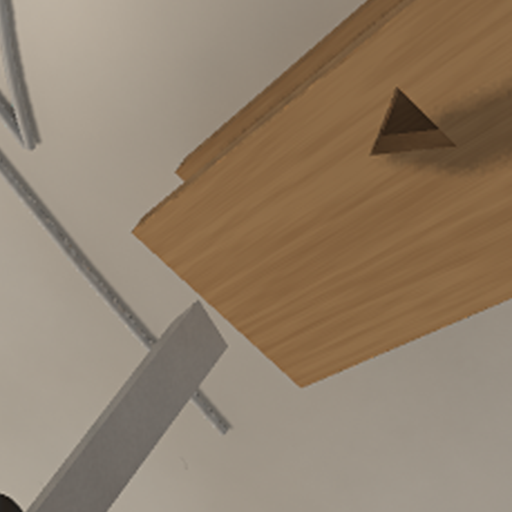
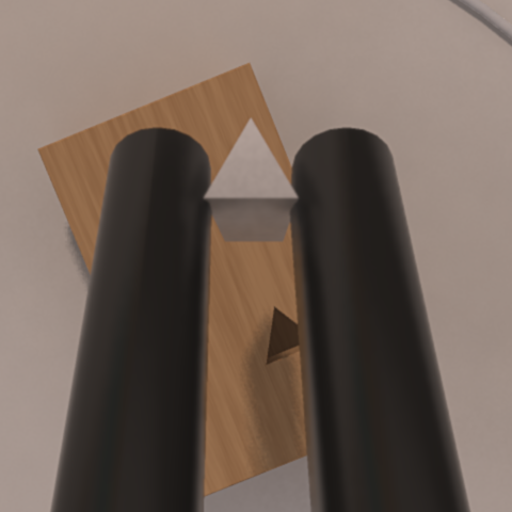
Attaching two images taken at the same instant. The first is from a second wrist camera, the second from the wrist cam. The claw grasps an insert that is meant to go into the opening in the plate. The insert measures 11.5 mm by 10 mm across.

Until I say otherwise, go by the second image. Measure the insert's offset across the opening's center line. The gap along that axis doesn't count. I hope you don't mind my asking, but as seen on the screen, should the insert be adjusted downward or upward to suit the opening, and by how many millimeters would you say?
Downward, 30 mm
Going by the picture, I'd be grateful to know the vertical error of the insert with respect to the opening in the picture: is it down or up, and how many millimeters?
Up, 30 mm
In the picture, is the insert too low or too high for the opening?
It's too high in the picture.
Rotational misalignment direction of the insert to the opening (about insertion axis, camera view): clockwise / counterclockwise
clockwise
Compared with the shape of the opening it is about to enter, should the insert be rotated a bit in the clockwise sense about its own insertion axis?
No
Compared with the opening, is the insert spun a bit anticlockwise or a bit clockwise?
clockwise
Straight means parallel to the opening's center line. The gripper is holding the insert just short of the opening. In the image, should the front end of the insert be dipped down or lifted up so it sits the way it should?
up
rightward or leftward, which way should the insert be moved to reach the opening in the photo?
rightward
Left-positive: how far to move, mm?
-9 mm
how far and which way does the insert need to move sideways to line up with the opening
9 mm right
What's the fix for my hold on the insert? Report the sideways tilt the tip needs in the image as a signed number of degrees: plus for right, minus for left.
-2°
